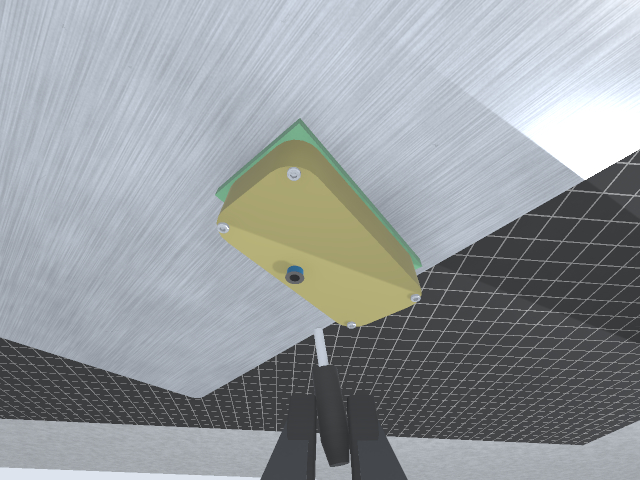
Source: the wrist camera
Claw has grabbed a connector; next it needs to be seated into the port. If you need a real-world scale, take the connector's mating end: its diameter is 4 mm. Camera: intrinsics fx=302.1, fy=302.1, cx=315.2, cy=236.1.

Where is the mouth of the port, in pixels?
(294, 277)
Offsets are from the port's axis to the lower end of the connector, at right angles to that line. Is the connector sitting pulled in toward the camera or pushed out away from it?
Pushed out away from the camera, 12 mm.
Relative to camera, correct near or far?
Near
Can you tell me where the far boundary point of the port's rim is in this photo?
(294, 281)
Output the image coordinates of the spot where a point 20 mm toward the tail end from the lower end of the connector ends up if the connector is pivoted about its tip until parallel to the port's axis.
(317, 374)
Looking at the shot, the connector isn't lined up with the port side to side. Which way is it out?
Right
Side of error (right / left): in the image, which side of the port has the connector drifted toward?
Right
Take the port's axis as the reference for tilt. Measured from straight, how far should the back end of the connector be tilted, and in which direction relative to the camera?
4°, toward the camera
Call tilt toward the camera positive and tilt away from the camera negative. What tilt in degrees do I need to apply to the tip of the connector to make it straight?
-4°
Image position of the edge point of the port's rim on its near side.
(294, 274)
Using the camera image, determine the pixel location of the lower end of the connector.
(317, 329)
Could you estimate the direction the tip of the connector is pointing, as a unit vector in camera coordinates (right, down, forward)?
[-0.14, -0.70, 0.70]
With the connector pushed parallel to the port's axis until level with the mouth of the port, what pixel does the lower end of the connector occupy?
(318, 294)
